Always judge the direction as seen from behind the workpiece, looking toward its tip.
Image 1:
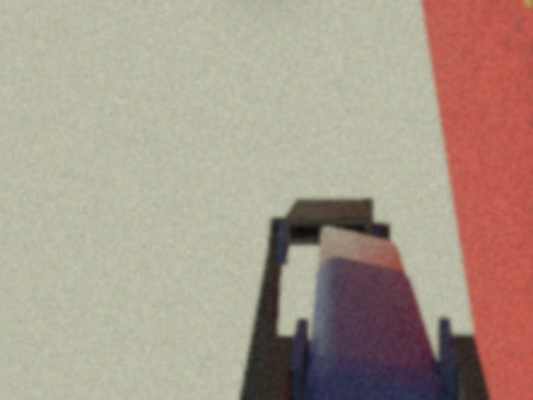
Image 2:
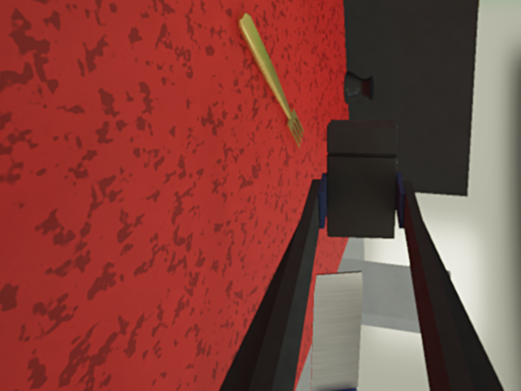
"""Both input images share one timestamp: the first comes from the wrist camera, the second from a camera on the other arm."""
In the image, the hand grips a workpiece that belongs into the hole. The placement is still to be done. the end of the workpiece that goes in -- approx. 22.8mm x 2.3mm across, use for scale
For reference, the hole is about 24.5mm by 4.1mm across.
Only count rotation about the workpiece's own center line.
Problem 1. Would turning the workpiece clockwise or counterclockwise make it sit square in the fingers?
Counterclockwise
